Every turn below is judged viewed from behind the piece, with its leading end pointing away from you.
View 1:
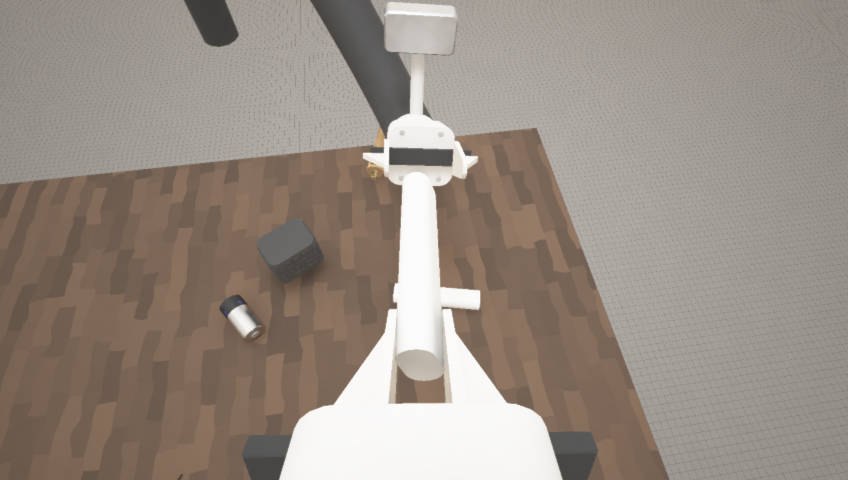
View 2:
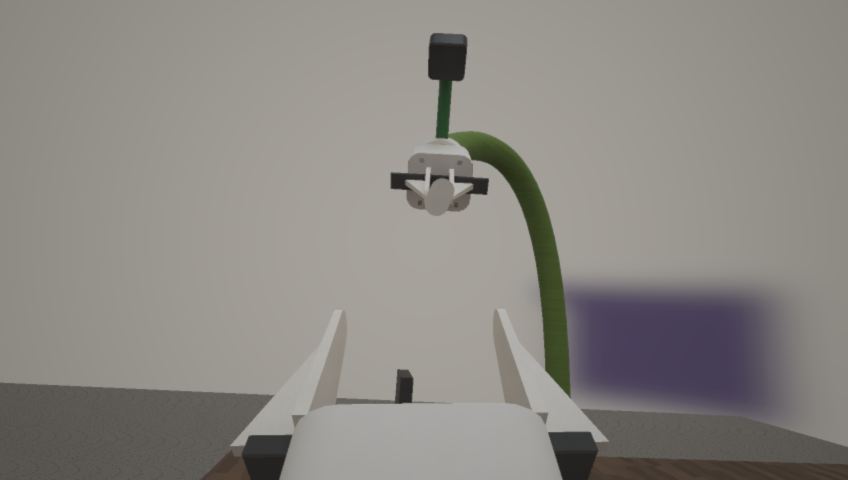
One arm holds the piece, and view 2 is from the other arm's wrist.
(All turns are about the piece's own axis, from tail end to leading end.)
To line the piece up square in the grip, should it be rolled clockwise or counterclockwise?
clockwise
